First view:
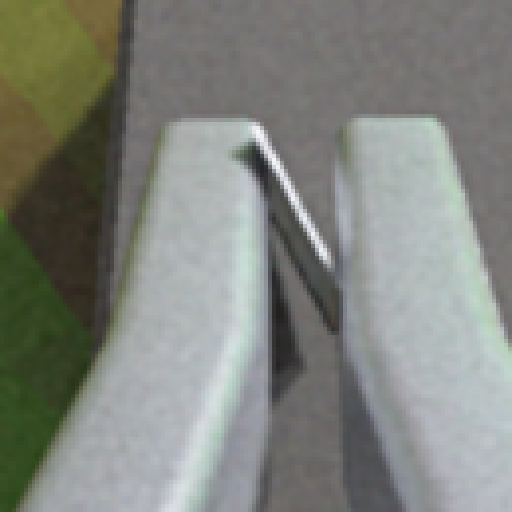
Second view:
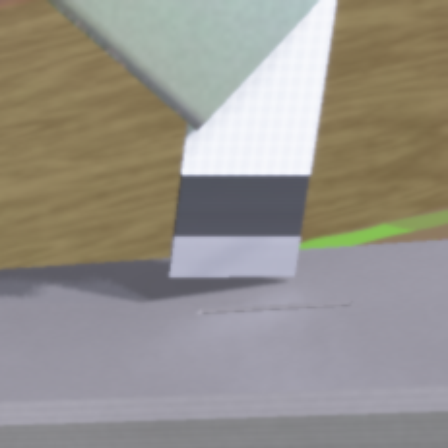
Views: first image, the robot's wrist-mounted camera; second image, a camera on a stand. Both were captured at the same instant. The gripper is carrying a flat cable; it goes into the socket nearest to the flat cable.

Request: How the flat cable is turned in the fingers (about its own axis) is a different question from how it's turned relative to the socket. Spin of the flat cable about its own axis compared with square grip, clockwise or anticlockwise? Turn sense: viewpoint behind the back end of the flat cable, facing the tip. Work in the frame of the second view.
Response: Anticlockwise
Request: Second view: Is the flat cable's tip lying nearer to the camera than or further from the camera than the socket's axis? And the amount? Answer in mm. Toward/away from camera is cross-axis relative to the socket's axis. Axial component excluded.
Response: 6.9 mm further
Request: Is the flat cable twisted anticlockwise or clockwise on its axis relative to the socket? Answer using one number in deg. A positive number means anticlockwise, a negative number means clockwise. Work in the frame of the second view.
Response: 32
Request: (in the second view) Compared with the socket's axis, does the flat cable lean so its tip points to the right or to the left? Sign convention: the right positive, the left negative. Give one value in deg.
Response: -12
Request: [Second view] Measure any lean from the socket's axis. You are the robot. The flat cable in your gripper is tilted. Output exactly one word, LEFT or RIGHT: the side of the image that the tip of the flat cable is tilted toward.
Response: LEFT
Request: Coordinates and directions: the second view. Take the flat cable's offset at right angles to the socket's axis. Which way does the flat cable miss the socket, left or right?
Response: left
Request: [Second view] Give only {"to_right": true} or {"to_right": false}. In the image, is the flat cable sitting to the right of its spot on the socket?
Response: {"to_right": false}
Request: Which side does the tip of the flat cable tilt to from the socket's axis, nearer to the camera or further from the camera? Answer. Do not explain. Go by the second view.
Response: Further
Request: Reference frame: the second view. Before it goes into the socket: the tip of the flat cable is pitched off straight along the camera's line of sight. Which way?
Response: Away from the lens
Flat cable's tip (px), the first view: [300, 275]
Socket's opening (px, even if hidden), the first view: [368, 224]
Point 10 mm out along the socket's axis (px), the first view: [372, 229]
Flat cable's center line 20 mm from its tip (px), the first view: [298, 241]
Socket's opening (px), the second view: [273, 307]
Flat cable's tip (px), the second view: [231, 276]
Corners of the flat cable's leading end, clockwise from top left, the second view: [168, 275], [292, 275], [293, 276], [170, 277]
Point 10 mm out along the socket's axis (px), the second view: [264, 202]
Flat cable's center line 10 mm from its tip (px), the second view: [245, 174]
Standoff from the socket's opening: 1.8 mm
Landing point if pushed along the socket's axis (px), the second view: [233, 294]
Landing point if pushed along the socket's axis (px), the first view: [300, 274]
